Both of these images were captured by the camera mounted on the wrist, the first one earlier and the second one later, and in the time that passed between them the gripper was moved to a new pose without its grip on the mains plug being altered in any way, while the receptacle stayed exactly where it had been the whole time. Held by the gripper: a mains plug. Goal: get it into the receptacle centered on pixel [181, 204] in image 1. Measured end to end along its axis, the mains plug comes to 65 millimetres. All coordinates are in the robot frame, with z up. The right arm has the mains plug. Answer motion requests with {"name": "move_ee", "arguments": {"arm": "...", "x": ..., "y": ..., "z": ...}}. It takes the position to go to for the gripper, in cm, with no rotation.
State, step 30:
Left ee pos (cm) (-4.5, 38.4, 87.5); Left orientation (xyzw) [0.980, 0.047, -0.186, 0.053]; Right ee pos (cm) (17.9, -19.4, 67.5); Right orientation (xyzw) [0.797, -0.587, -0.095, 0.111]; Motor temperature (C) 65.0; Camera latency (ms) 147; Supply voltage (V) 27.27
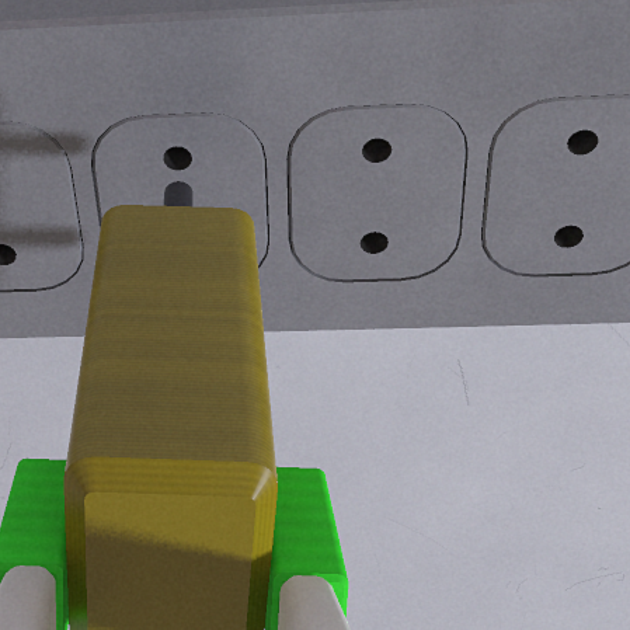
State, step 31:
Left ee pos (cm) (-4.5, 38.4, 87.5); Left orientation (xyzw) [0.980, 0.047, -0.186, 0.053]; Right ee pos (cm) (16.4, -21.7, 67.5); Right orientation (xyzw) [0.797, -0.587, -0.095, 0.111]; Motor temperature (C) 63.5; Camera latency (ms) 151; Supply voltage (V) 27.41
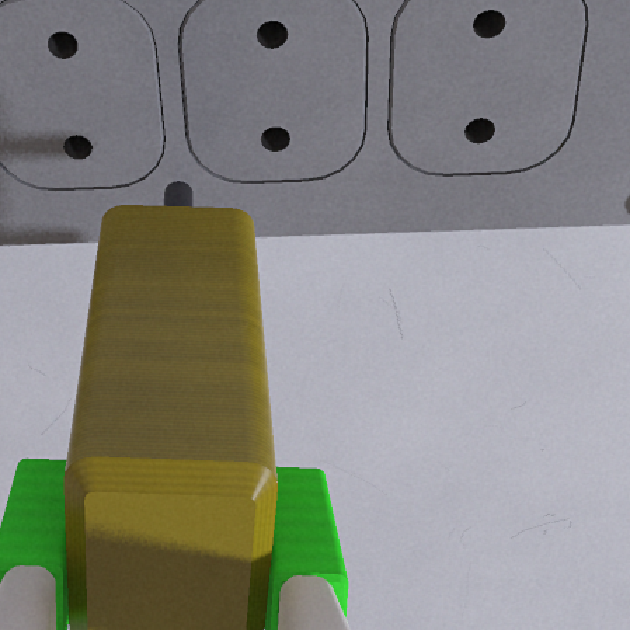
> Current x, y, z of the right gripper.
(16.4, -21.7, 67.5)
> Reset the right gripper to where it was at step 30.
{"name": "move_ee", "arguments": {"arm": "right", "x": 17.9, "y": -19.4, "z": 67.5}}
